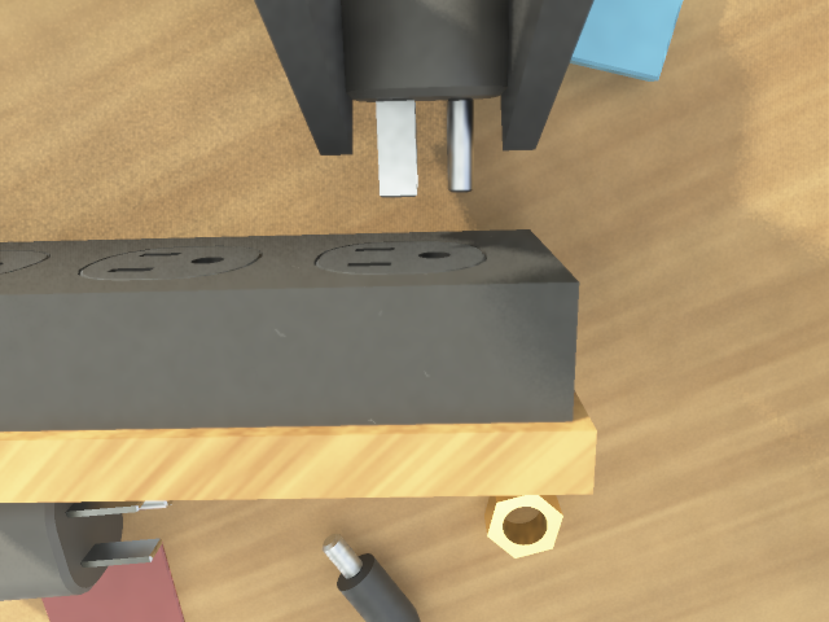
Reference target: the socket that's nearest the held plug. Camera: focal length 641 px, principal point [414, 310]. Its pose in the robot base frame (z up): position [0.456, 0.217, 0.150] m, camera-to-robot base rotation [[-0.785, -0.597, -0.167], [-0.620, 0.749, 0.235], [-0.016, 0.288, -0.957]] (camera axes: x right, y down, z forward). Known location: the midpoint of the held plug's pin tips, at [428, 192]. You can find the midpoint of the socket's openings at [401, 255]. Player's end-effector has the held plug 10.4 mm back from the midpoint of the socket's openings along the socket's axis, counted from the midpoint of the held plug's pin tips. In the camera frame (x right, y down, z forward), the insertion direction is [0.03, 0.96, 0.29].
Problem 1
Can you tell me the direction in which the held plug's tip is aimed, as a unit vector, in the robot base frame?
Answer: [-0.64, 0.77, 0.00]
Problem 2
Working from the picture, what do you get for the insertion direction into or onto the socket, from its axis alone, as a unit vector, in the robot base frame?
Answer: [-0.64, 0.77, 0.00]
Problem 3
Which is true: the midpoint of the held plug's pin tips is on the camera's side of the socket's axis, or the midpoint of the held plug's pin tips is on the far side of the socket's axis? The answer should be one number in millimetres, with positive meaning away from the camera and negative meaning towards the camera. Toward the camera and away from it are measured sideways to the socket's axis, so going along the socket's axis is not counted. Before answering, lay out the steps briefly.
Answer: Tip at [428, 192], socket at [401, 255]
Gap along the axis ≈ 10.4 mm
Pushed straight in, it lands at [429, 249]
Its miss has a component of 6.0 px away from the camera
Scale that way ≈ 1.11 px/mm
Offset = 6.0 / 1.11 = 5.4 mm
=> 5.4
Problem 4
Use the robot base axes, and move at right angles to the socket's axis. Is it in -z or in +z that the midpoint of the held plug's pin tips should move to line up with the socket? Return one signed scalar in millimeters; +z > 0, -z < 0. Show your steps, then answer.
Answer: Move right ≈ -5.2 mm, along [-0.77, -0.64, -0.02]
Move away from the camera ≈ -5.4 mm, along [0.01, 0.01, -1.00]
z: -5.2 × -0.02 + -5.4 × -1.0 = 5.5 mm
=> 5.5
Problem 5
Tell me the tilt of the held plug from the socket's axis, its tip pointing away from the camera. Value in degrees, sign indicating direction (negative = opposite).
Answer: 0
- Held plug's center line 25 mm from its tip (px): [425, 42]
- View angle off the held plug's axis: 84°
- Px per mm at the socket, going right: 5.6
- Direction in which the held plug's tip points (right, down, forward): [0.03, 0.96, 0.29]
